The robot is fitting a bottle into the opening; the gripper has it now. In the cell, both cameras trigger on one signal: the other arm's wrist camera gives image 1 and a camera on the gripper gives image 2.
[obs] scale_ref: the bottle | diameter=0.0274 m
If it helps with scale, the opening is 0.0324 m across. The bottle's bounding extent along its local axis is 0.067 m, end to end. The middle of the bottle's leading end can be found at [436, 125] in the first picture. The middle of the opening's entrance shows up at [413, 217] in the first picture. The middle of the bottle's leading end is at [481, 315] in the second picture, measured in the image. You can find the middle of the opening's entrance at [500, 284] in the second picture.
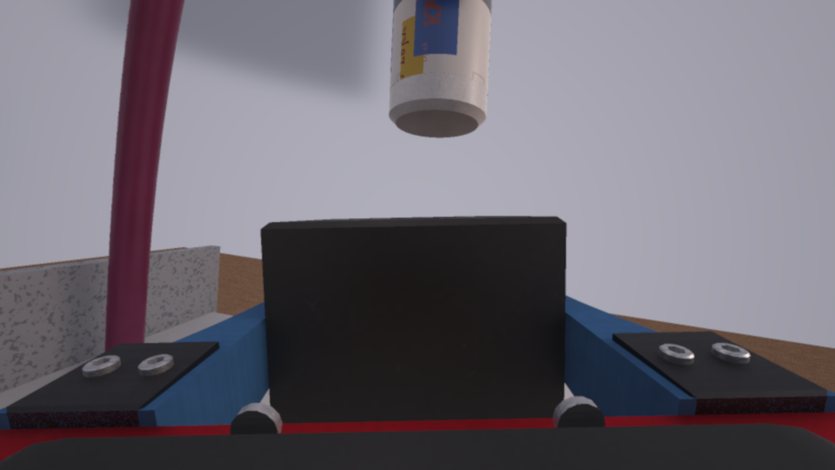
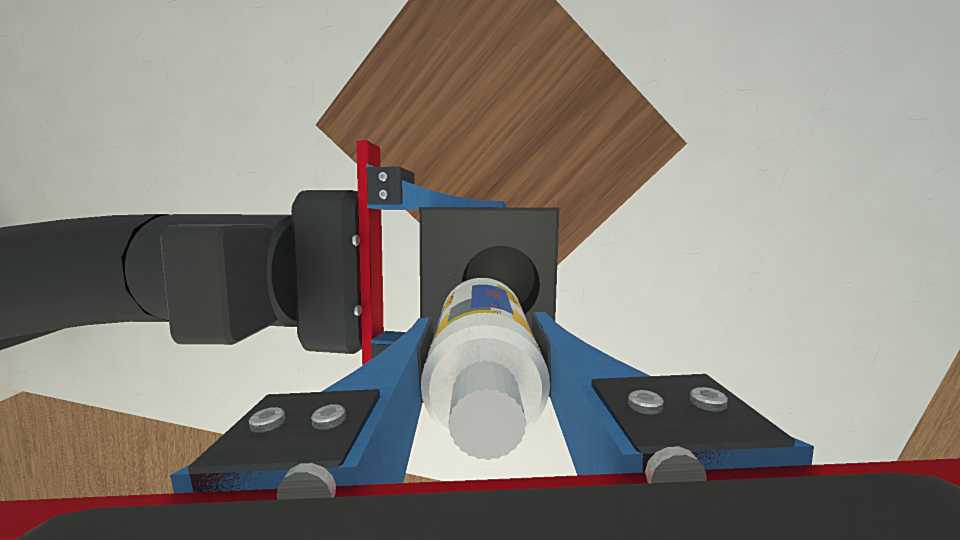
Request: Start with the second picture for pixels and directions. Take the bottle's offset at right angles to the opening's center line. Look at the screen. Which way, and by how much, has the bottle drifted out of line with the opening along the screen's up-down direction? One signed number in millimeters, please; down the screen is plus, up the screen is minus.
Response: +7 mm
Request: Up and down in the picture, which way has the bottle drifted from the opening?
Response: Down
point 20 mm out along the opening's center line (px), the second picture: [500, 292]
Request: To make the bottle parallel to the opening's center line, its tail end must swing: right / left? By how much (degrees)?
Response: 3° left
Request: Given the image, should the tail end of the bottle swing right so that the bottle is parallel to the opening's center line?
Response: no
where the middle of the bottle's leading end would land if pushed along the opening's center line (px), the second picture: [484, 301]
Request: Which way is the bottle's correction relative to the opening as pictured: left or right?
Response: Right
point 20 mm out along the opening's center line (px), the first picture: [412, 152]
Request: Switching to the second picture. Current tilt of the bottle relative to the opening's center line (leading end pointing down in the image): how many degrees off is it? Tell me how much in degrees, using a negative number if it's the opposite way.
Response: -4
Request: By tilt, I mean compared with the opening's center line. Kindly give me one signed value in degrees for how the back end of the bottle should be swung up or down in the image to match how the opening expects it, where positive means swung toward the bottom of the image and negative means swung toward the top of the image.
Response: -4°
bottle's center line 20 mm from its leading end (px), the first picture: [439, 54]
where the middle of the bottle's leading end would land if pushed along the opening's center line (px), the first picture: [437, 217]
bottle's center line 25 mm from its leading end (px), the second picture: [483, 340]
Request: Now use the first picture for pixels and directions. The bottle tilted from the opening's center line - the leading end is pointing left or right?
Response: left
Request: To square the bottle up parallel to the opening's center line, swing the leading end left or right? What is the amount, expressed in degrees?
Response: 4° right
